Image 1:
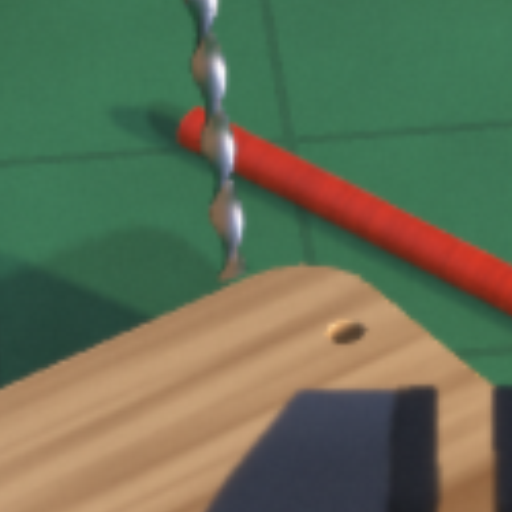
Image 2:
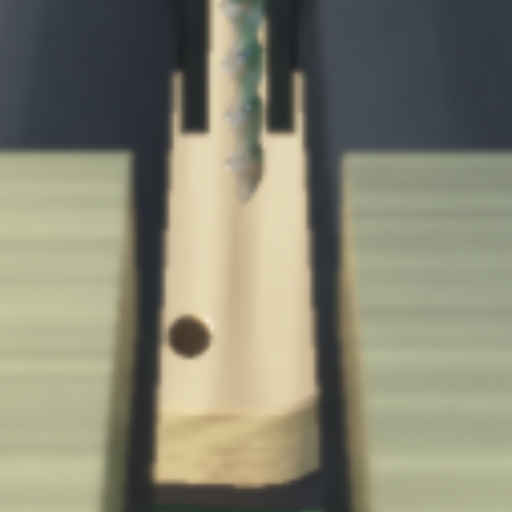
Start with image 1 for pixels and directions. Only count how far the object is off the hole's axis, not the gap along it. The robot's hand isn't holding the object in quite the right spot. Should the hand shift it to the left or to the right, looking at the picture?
It should shift it to the right.
